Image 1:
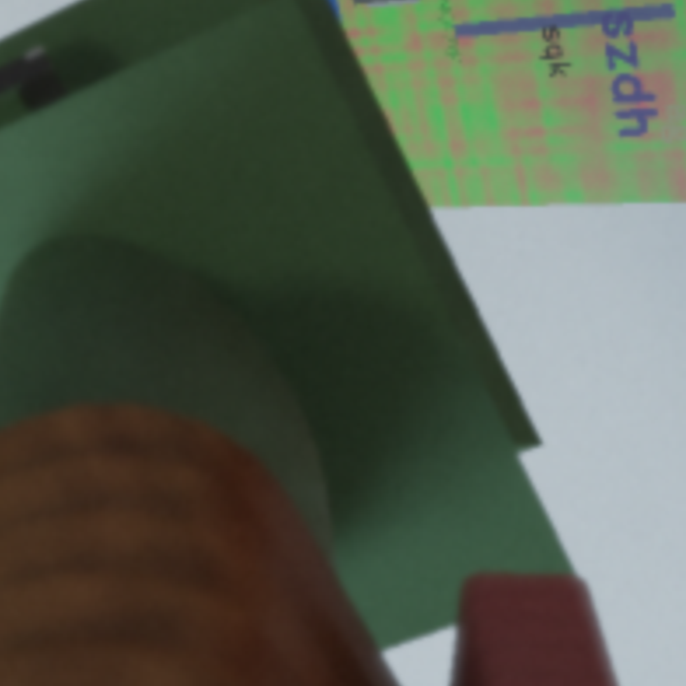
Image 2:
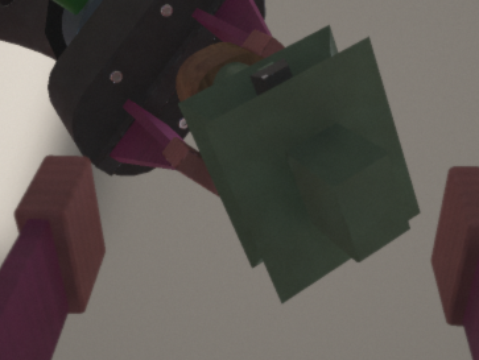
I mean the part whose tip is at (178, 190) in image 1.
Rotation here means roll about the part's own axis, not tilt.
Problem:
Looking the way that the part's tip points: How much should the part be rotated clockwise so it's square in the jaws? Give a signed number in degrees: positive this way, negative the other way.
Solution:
+28
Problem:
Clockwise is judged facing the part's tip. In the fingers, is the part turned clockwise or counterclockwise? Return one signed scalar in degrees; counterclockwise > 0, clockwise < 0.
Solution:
-28
